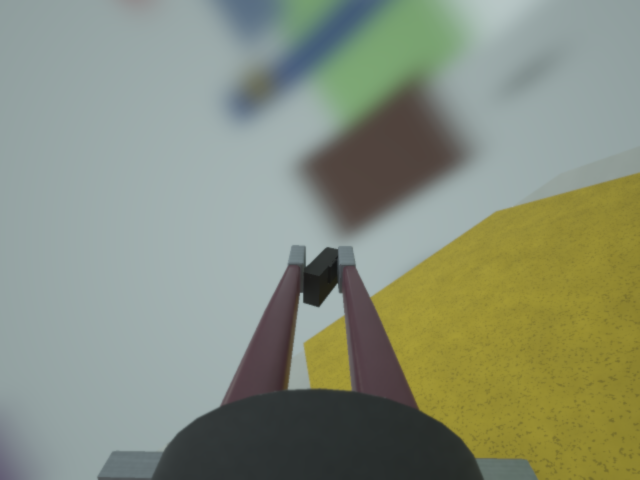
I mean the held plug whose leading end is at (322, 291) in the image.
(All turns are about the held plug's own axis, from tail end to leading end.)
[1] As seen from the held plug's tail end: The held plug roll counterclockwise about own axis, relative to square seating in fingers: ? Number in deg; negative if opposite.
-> -24.4
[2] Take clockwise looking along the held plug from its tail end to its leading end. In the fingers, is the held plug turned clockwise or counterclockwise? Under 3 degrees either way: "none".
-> clockwise
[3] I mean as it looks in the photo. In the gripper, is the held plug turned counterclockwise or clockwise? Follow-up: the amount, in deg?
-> clockwise, 24.4 degrees
